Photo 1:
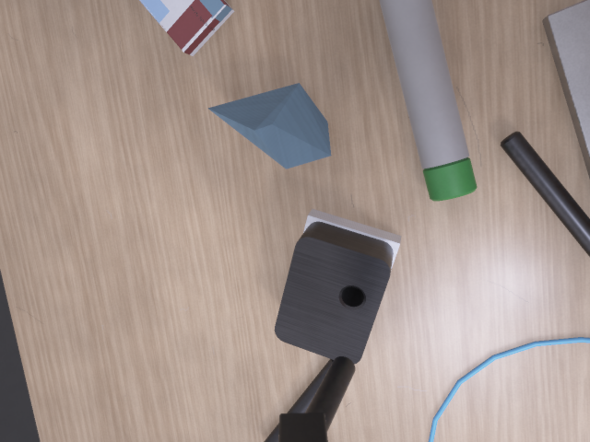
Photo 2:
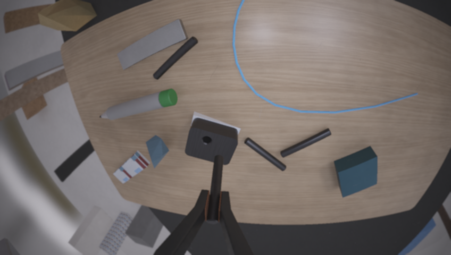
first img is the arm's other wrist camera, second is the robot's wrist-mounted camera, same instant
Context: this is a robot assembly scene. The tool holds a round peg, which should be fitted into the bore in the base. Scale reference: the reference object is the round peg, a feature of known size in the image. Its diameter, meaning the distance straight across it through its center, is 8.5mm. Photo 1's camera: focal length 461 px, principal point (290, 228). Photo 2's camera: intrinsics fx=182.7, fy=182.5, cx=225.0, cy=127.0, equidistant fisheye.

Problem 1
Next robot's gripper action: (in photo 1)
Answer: Swing the round peg's back end 8° to the right, pivoting on its tip. Move the round peg 4 mm to the left and 14 mm nearer to the camera. Then slide it straight in.

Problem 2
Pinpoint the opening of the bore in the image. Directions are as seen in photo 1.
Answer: (352, 297)

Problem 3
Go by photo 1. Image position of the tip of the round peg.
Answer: (344, 365)

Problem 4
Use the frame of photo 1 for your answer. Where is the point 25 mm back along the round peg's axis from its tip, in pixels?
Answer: (322, 410)

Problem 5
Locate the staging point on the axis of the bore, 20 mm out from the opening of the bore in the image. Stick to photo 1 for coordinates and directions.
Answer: (344, 322)

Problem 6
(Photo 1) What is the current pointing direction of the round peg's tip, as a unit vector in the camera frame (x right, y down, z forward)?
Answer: [0.39, -0.31, 0.87]

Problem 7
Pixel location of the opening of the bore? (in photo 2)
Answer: (206, 140)

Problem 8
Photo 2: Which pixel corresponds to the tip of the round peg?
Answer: (219, 157)

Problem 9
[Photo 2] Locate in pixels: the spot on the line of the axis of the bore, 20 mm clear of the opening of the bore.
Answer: (204, 153)

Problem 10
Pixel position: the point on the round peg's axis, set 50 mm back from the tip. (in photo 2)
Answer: (213, 208)

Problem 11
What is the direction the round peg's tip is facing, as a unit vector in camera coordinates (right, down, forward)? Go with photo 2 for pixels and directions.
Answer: [0.06, -0.65, 0.76]

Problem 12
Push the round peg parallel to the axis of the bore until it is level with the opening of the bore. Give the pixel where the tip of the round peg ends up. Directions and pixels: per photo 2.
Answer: (221, 140)

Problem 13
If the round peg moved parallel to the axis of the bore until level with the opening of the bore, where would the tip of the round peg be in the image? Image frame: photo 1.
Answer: (353, 329)

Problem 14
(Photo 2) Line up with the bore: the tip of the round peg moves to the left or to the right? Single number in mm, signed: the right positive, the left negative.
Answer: -14

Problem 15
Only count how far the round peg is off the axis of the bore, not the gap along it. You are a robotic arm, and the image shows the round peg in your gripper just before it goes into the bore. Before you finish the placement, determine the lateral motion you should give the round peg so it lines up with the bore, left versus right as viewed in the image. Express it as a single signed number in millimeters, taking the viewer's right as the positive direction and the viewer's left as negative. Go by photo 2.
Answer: -14 mm

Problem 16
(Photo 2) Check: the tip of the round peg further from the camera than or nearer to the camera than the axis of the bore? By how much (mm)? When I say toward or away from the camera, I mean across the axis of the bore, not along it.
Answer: Nearer, 3 mm

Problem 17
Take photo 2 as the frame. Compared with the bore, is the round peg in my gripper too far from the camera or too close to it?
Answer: It's too close to the camera.

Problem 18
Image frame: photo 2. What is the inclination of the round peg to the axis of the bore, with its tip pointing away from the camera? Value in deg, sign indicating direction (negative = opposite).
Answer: -8

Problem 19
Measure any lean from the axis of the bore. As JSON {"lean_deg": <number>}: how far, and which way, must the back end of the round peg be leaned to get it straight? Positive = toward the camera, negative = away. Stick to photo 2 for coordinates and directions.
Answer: {"lean_deg": 8}
